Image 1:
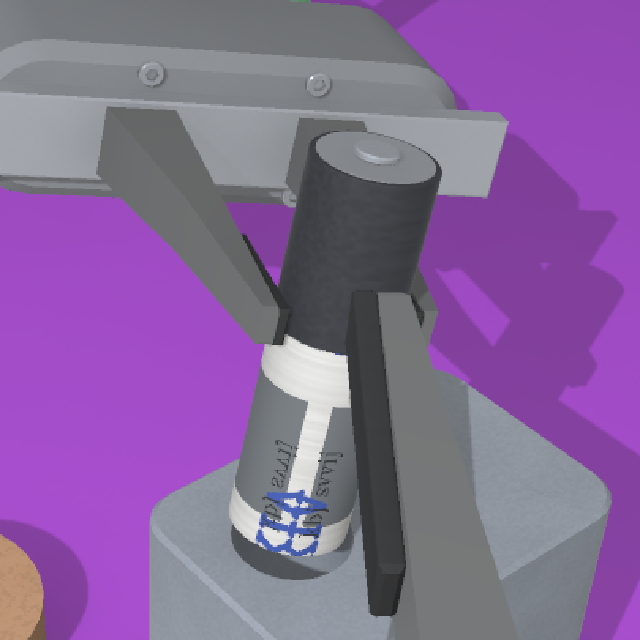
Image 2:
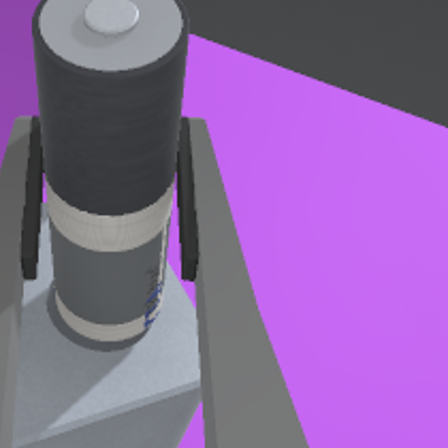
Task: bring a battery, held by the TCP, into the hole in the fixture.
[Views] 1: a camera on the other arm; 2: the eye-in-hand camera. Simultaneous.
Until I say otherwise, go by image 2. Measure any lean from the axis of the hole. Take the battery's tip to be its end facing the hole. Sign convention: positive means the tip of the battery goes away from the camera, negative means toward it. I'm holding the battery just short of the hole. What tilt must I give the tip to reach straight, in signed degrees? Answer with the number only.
-8.4
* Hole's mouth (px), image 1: [292, 535]
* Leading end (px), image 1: [287, 521]
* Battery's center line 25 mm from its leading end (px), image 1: [316, 401]
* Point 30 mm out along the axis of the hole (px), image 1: [302, 405]
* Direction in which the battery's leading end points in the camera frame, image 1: [-0.16, 0.86, 0.49]
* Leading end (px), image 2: [109, 293]
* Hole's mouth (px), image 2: [100, 304]
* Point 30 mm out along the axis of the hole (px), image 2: [130, 203]
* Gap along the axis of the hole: 3.7 mm
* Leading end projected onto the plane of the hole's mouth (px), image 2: [105, 304]
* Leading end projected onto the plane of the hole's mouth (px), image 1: [286, 536]

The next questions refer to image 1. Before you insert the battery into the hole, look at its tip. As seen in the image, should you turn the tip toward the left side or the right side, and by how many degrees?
The right side, 7.7 degrees

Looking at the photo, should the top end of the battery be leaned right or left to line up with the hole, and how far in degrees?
Left, 7.7°
